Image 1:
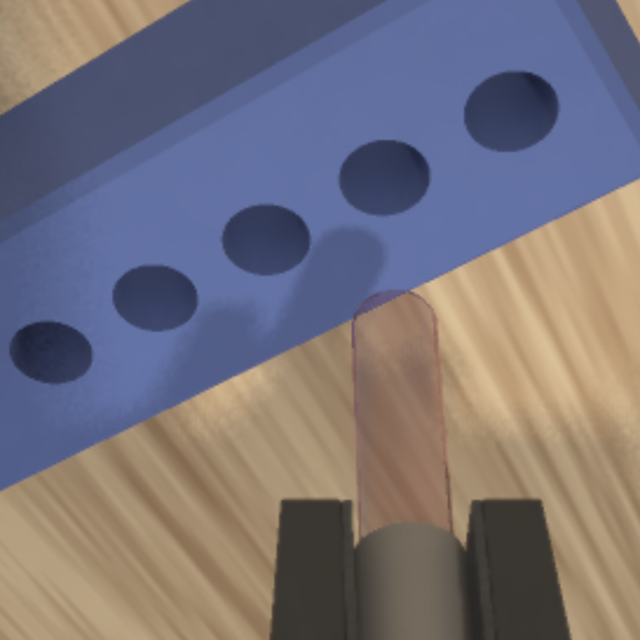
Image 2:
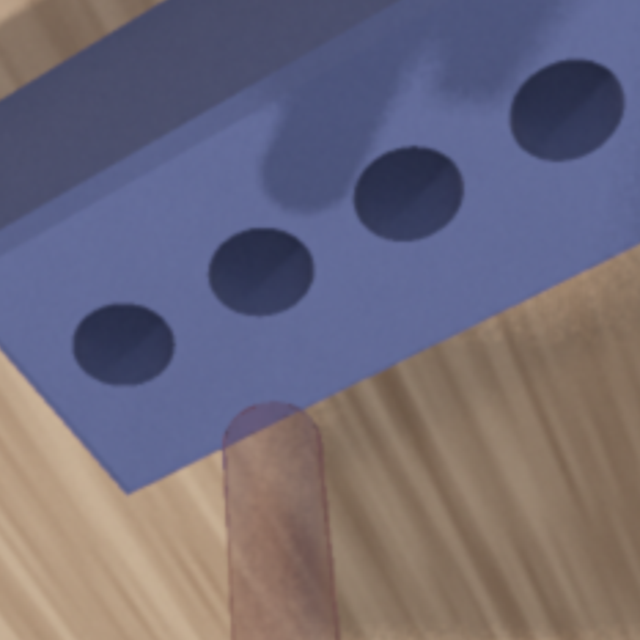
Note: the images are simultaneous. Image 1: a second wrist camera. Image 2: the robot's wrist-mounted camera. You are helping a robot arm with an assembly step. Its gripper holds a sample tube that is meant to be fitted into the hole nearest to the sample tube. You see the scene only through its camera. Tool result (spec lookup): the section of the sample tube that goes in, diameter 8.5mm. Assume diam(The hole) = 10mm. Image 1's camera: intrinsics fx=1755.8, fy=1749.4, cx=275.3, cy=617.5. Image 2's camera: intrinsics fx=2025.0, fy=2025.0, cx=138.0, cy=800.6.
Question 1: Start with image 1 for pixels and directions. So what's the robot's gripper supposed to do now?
It's lined up and straight, so push it straight in.
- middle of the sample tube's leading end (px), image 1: (394, 319)
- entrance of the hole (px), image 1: (384, 178)
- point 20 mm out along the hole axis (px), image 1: (392, 298)
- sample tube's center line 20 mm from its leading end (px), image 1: (402, 460)
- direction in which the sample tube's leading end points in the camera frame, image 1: [0.01, -0.77, 0.64]
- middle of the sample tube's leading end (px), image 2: (271, 436)
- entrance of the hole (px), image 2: (261, 272)
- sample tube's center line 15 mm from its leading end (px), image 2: (280, 558)
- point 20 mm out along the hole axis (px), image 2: (270, 412)
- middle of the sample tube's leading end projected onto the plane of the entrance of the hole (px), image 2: (261, 272)
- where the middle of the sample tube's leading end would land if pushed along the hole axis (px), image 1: (384, 178)
